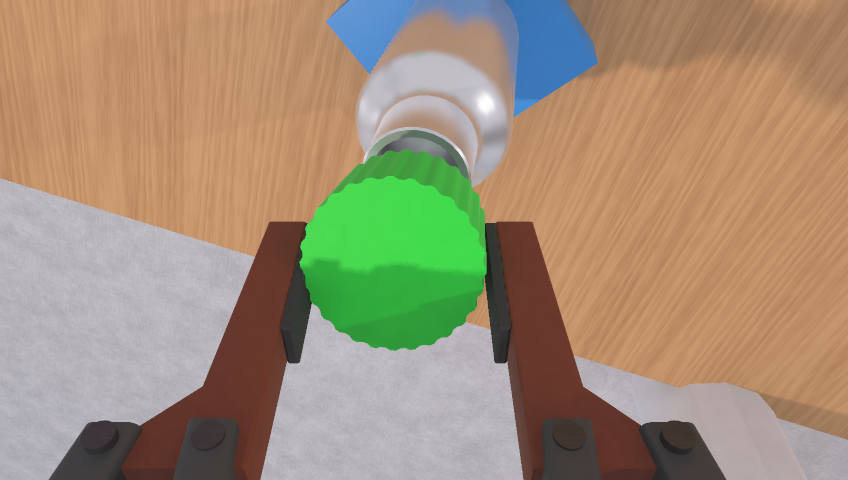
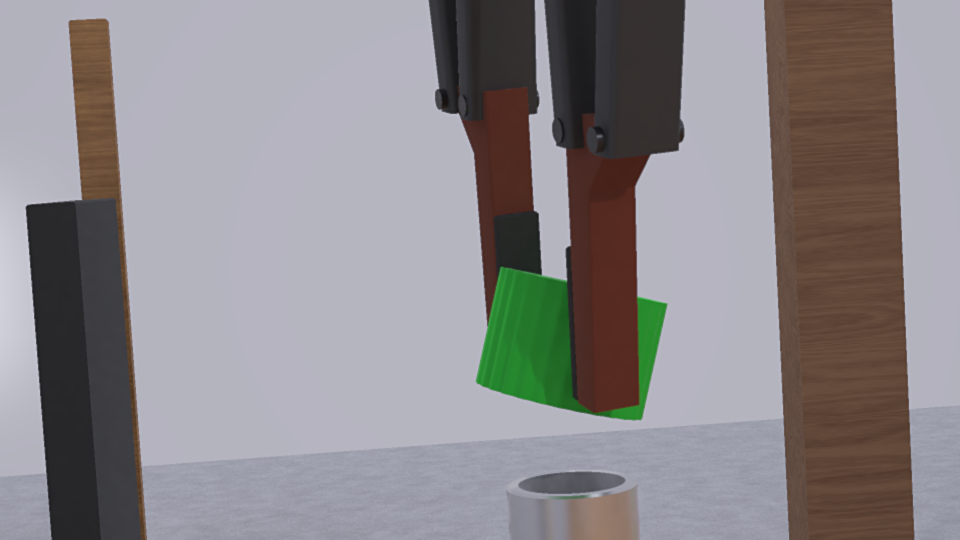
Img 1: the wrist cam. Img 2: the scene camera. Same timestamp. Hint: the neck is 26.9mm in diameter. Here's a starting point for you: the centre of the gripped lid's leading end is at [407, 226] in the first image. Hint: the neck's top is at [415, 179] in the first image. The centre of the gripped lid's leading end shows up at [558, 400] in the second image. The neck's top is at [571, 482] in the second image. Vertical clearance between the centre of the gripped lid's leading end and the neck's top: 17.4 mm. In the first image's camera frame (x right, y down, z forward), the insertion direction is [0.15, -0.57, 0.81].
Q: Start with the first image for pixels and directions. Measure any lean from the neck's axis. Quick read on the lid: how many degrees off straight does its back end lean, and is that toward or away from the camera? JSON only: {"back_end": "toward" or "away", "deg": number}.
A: {"back_end": "toward", "deg": 16}
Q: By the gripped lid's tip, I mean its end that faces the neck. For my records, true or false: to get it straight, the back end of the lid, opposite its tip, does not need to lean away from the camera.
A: False
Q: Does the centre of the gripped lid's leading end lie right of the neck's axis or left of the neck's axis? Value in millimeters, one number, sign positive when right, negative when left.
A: 1.4
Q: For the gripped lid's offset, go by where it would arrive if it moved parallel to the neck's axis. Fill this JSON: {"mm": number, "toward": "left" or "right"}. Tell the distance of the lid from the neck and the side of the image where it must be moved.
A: {"mm": 1.4, "toward": "left"}
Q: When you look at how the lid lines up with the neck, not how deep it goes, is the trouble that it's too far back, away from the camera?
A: Yes
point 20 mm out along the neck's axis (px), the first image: [400, 224]
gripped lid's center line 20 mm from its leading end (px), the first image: [394, 259]
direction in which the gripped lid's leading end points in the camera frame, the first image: [0.09, -0.33, 0.94]
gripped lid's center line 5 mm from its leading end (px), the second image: [563, 376]
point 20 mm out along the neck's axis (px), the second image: [566, 385]
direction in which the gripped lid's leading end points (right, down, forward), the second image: [-0.21, 0.98, 0.02]
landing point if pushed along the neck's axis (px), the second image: [563, 484]
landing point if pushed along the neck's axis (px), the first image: [419, 187]
